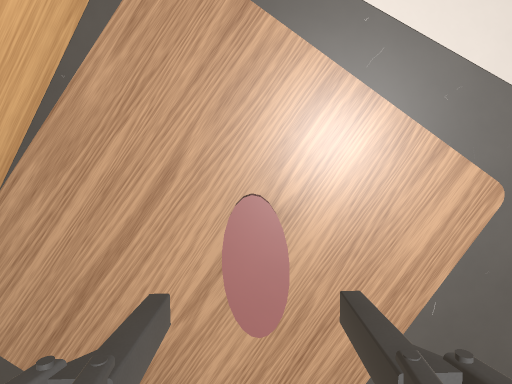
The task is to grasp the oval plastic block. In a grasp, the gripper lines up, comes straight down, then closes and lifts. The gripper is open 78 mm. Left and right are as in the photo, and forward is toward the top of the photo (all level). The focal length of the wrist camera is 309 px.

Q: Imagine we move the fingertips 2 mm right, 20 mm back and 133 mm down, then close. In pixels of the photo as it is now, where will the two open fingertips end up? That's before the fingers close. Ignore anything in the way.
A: (212, 263) and (299, 262)

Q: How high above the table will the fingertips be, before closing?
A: 10 mm

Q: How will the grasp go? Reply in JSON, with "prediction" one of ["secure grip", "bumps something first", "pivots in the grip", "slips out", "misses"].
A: {"prediction": "secure grip"}
